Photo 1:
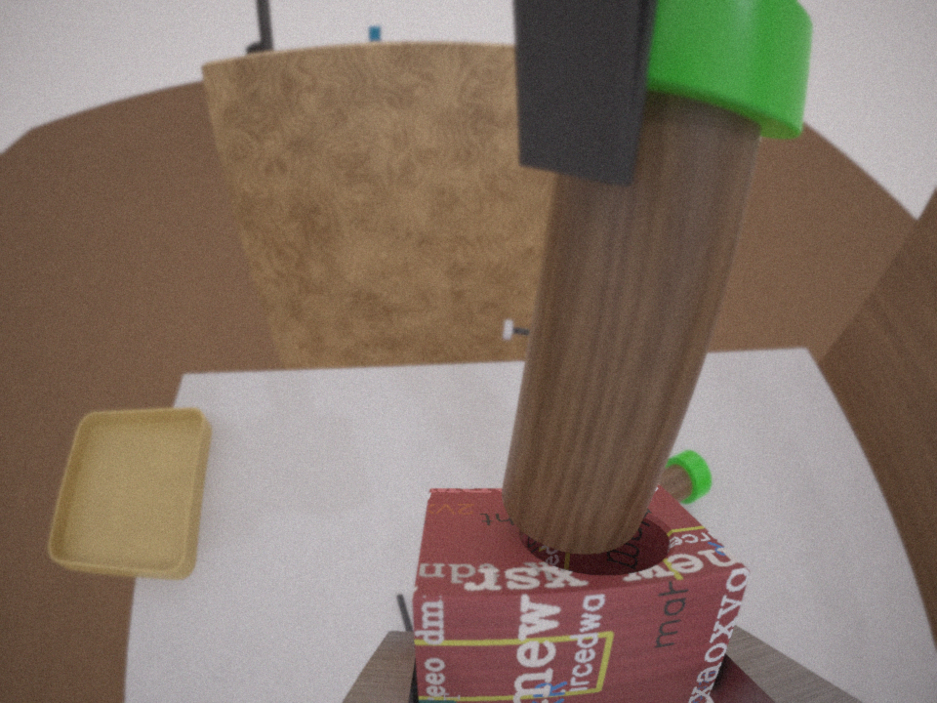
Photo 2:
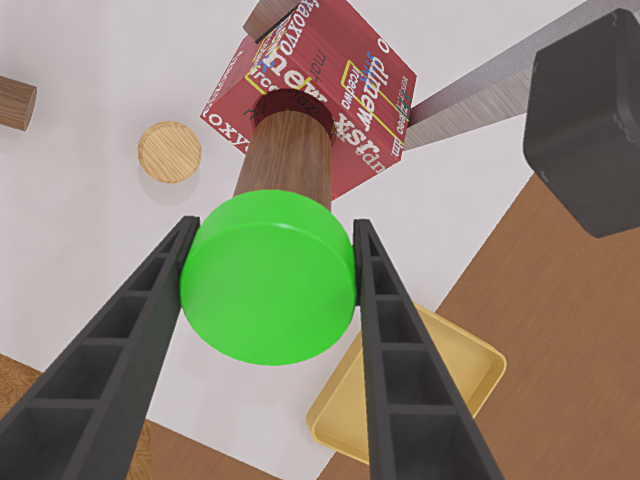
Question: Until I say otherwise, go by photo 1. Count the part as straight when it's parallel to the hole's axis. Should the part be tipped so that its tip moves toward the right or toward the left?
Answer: Its tip should move toward the right.

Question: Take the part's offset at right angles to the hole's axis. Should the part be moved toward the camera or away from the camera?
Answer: toward the camera

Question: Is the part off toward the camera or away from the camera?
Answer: away from the camera

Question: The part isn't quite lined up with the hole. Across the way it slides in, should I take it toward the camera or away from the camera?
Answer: toward

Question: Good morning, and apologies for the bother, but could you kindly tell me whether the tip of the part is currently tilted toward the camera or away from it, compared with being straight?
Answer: Away

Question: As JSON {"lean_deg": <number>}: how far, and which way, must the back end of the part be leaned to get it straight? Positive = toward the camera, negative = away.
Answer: {"lean_deg": -19}

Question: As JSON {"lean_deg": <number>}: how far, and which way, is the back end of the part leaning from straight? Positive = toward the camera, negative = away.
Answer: {"lean_deg": 19}

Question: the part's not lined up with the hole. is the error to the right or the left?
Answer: to the left

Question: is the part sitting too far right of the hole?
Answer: no
